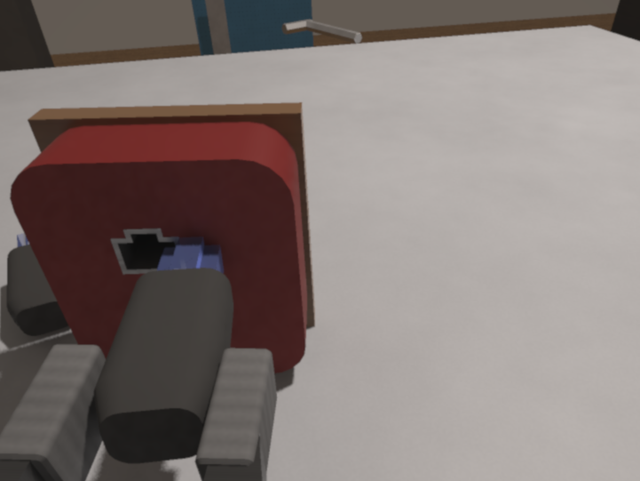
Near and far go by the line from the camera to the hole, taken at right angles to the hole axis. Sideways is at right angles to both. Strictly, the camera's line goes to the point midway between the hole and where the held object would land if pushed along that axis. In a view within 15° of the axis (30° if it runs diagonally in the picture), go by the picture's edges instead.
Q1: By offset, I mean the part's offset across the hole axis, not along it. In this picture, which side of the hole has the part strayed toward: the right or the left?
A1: It has strayed toward the right.
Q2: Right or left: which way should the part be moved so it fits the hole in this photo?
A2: left
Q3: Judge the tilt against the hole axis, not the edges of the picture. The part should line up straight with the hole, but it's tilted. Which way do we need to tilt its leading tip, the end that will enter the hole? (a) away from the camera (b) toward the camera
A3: b
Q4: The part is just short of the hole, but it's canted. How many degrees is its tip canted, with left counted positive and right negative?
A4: +2°
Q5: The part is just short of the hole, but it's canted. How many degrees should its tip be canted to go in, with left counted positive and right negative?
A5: -2°
